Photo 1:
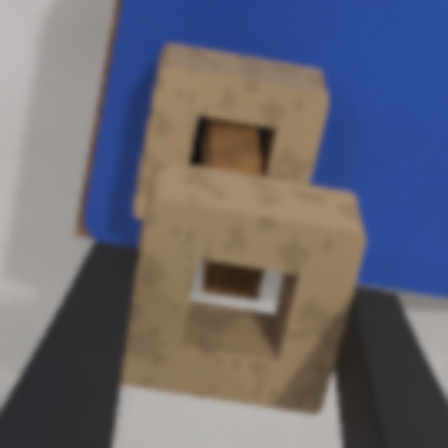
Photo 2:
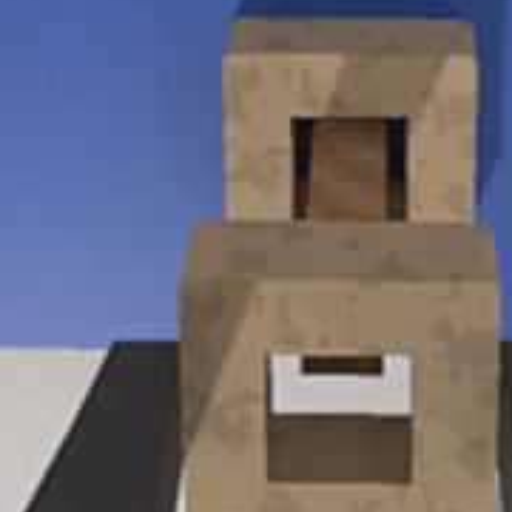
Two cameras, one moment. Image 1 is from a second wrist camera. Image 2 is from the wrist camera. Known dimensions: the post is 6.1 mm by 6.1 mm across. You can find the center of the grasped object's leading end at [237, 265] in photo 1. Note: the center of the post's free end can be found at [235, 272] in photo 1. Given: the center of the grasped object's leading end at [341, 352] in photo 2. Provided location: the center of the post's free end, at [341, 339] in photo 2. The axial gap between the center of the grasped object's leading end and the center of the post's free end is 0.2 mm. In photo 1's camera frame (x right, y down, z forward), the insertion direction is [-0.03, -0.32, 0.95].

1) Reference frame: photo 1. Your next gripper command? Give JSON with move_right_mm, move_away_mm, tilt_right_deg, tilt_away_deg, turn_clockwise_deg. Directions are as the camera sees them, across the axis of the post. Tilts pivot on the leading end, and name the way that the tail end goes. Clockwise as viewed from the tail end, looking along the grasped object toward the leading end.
{"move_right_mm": -0.2, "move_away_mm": 1.0, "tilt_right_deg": 0, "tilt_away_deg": 0, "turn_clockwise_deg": 0}
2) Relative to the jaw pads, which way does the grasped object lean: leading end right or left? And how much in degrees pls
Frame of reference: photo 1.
Left, 1°
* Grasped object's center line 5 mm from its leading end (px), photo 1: [238, 290]
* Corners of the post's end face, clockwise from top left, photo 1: [212, 242], [269, 251], [257, 301], [201, 292]
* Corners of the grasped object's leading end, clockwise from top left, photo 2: [189, 217], [494, 220], [486, 480], [197, 477]
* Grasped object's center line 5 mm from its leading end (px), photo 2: [340, 390]
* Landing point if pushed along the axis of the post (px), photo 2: [341, 351]
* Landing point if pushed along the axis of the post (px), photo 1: [237, 264]
